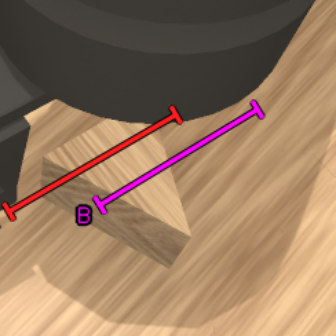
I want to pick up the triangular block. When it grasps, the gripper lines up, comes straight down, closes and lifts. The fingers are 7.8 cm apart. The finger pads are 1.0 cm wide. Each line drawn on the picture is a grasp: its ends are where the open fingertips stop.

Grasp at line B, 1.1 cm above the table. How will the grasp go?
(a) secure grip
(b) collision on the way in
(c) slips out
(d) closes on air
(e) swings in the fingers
b
